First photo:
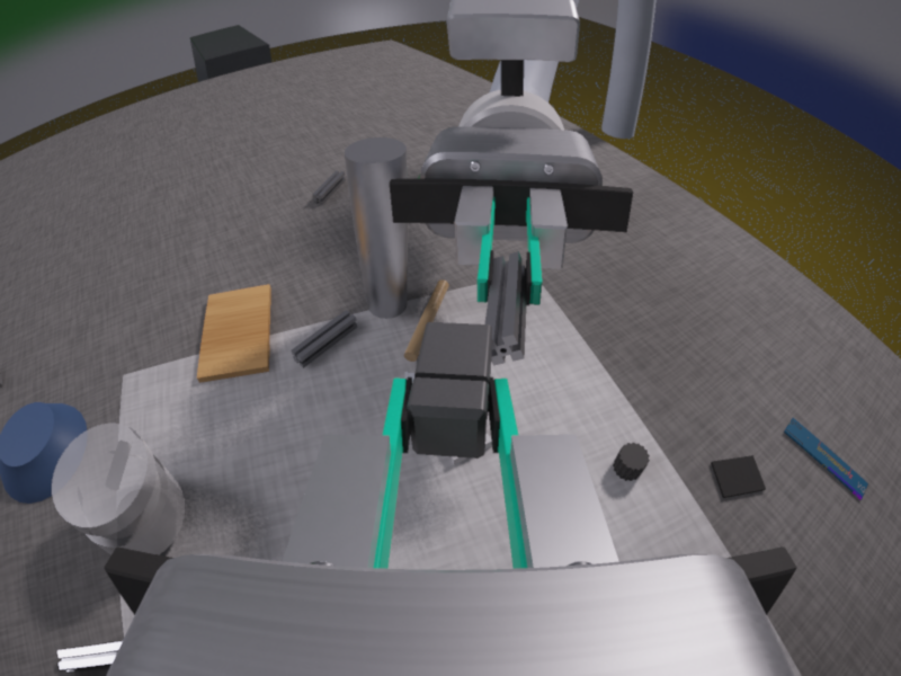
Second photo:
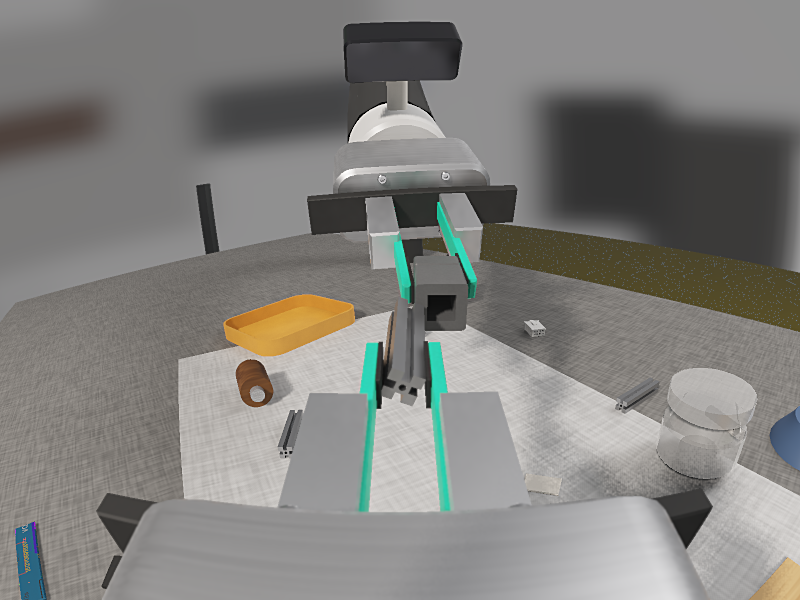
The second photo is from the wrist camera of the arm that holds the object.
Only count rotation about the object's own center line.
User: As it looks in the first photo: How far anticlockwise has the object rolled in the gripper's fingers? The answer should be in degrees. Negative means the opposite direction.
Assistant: +22
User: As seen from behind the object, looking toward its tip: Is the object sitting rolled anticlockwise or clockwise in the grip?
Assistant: Clockwise
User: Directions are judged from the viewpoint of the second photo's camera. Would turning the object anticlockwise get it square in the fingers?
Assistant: Yes
